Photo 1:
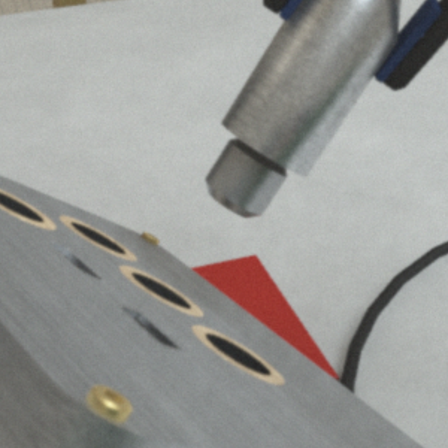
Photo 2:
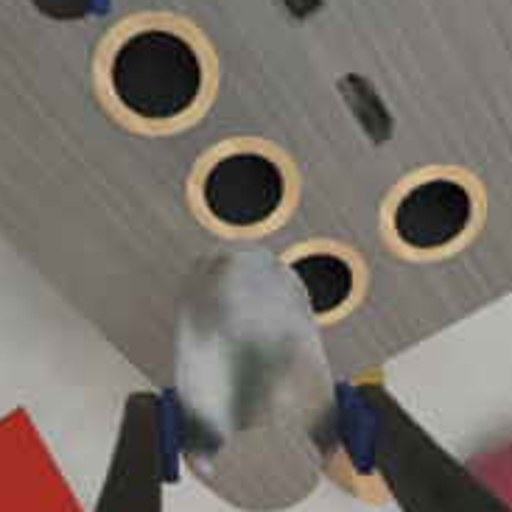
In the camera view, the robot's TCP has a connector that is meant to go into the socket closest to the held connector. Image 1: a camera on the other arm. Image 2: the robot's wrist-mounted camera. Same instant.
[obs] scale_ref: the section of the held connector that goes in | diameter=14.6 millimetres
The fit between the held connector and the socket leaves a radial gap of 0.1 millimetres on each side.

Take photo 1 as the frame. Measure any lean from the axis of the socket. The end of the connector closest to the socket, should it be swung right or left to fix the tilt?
It should be swung right.
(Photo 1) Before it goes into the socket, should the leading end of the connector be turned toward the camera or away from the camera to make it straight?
toward
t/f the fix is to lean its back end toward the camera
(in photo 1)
false
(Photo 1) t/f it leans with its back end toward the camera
true
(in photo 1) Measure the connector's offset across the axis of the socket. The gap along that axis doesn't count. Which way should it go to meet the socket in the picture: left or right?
Left
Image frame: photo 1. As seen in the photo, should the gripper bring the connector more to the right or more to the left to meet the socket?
It should bring it more to the left.
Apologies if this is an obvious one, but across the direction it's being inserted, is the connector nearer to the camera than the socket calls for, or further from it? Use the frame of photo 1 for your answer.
further
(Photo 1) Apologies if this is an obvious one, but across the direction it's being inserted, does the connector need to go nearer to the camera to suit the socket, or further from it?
nearer
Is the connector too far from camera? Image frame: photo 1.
Yes
